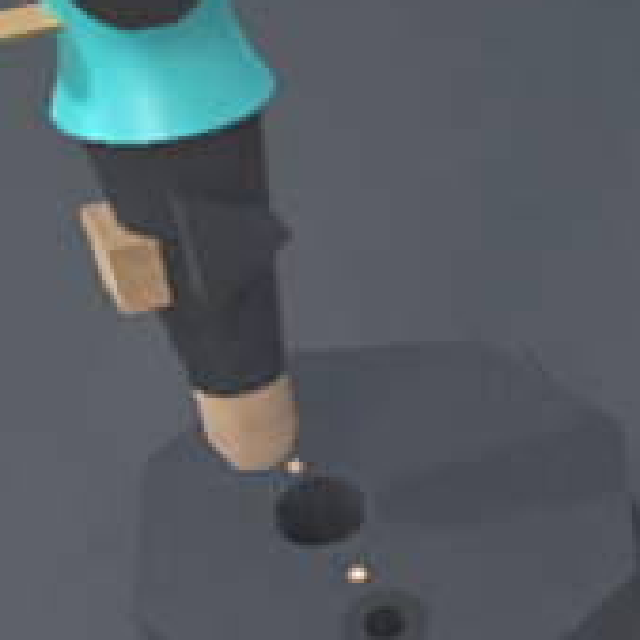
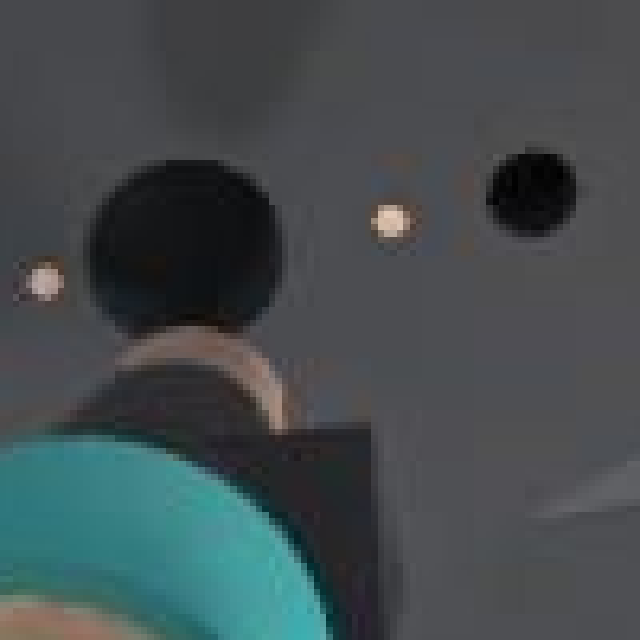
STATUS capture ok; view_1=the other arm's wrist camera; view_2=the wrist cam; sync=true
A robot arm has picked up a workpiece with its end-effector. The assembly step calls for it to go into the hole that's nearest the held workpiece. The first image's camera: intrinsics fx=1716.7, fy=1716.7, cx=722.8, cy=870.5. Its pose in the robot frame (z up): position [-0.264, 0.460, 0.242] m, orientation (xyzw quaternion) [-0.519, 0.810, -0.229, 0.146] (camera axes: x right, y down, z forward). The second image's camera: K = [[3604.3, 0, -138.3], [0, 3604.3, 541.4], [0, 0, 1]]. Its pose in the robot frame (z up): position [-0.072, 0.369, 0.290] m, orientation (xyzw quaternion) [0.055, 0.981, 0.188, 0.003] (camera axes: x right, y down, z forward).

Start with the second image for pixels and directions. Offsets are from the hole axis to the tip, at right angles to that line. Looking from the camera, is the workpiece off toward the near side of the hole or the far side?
Far side

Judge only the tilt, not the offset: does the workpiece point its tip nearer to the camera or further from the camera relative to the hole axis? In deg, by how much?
further, 6°

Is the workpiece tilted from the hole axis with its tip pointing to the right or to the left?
right

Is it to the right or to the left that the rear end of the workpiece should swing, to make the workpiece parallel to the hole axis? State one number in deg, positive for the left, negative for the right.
-12

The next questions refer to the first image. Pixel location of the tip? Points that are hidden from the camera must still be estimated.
[259, 453]

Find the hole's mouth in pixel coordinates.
[320, 511]

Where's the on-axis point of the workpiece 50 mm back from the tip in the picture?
[154, 60]

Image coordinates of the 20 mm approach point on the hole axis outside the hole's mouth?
[289, 402]

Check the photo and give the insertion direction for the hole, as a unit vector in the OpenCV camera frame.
[0.00, 0.52, 0.85]

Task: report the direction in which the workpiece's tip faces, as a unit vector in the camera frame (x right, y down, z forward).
[0.04, 0.70, 0.71]

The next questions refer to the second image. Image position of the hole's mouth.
[185, 255]

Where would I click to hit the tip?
[201, 400]

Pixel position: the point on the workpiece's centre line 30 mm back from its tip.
[133, 561]

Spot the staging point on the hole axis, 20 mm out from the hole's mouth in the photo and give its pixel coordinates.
[218, 353]

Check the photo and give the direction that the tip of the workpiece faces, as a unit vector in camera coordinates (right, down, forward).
[0.21, -0.33, 0.92]

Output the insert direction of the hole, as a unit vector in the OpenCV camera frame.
[-0.02, -0.37, 0.93]

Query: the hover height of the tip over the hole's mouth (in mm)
13 mm

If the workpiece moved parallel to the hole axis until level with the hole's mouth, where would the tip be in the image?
[181, 336]

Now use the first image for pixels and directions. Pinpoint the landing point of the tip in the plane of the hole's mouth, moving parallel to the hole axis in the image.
[280, 520]

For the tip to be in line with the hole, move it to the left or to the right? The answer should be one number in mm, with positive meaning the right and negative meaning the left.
6

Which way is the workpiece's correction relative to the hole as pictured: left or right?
Right
